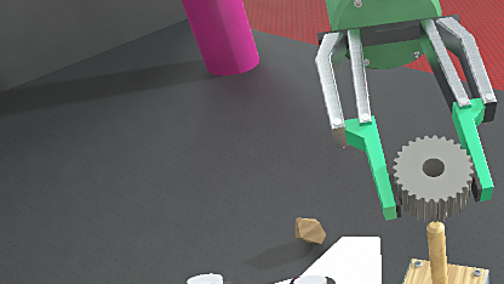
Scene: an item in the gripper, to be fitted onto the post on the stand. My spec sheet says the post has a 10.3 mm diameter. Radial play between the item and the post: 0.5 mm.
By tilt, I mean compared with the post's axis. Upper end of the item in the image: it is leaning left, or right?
right

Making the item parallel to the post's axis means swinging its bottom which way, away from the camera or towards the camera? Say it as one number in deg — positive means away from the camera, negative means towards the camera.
-20

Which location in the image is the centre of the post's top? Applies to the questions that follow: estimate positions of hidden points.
(435, 224)

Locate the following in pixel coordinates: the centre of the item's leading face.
(432, 189)

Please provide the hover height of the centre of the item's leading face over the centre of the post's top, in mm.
26.0 mm

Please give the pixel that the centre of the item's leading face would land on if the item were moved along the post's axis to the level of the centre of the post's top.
(435, 225)

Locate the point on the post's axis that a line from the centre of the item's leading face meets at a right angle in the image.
(432, 189)

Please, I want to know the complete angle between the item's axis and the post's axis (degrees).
20°
